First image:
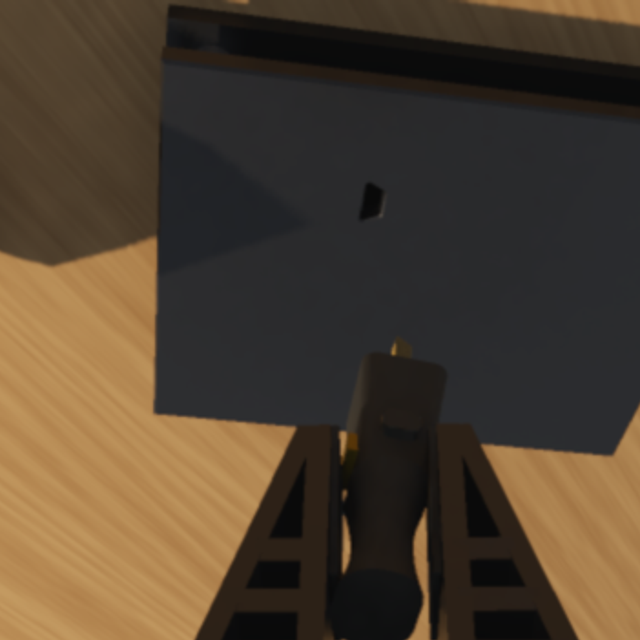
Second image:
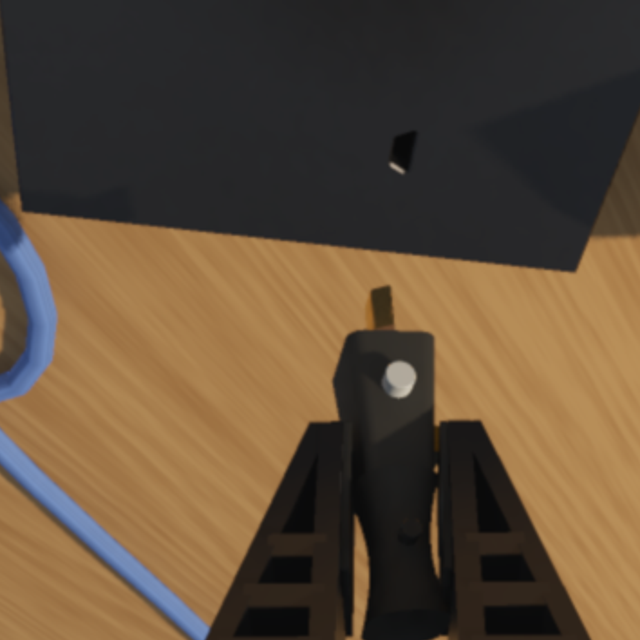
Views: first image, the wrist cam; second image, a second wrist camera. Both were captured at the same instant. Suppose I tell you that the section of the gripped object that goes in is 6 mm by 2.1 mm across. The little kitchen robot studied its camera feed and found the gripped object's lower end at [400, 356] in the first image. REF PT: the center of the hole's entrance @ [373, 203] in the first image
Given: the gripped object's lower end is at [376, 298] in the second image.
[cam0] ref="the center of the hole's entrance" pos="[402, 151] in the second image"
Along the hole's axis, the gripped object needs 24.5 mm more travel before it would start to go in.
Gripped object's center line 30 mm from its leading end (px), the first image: [381, 548]

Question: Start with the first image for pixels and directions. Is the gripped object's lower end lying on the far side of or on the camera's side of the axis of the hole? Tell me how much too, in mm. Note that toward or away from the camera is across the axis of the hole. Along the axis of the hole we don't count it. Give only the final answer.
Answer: Far side, 0.6 mm

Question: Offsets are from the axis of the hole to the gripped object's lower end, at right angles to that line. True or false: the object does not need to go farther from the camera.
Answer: True
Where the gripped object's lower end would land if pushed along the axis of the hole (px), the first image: [397, 207]

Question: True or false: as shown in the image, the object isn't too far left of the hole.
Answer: True

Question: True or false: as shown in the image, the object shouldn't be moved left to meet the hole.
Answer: False
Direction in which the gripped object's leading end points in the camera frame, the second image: [-0.08, -0.91, 0.40]
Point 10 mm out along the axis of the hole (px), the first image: [373, 261]
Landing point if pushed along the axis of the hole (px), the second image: [376, 148]

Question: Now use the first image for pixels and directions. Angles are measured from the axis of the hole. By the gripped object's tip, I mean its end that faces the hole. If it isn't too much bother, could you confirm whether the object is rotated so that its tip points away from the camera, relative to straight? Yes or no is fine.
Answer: Yes

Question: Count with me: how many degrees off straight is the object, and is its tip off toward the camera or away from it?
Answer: 11 degrees, away from the camera.
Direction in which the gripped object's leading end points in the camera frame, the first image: [0.08, -0.71, 0.70]
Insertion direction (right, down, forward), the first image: [0.00, -0.83, 0.56]
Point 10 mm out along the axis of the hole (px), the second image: [403, 209]
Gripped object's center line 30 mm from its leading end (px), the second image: [399, 553]

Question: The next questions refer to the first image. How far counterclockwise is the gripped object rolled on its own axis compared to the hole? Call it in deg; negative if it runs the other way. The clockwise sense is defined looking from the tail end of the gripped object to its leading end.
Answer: -2

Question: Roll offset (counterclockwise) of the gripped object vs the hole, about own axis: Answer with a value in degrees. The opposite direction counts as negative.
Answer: -2

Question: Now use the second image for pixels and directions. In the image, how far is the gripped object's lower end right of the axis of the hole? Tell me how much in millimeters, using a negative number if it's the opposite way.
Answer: -3.1

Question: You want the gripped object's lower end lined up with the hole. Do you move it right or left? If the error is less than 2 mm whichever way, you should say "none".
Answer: Right
